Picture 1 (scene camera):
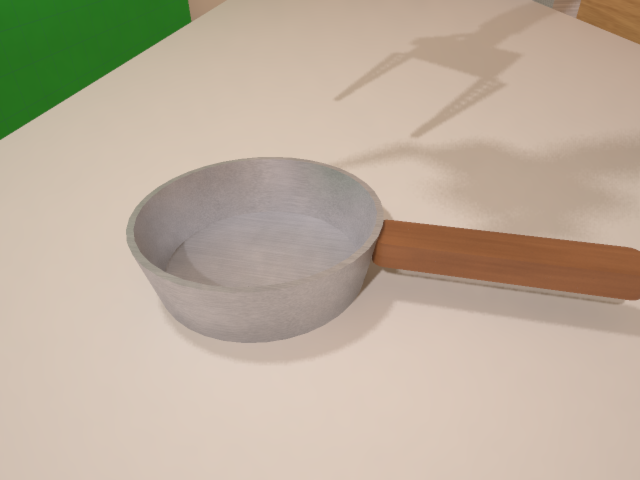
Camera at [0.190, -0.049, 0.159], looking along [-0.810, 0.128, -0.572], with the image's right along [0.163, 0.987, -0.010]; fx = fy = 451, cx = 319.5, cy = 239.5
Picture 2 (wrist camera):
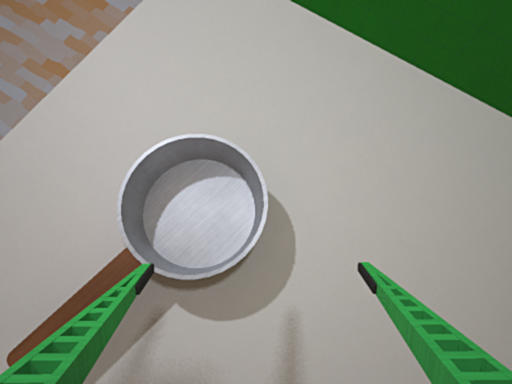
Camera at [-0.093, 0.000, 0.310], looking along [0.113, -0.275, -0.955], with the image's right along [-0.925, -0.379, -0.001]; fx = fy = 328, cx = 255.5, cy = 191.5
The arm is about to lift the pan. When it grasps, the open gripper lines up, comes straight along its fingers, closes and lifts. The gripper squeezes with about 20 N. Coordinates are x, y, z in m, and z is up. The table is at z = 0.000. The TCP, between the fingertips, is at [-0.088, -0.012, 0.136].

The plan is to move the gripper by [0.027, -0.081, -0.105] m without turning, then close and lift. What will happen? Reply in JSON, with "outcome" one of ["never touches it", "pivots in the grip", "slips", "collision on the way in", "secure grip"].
{"outcome": "pivots in the grip"}

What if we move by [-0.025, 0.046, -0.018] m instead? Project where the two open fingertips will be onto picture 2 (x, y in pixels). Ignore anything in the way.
[166, 371] and [366, 370]

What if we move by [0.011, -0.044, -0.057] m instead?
[192, 210] and [337, 209]

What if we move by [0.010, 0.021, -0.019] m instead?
[130, 298] and [318, 297]

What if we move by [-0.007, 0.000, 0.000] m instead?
[167, 273] and [371, 272]

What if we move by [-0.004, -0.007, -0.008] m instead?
[171, 259] and [363, 258]

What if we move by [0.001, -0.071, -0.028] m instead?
[215, 168] and [374, 167]
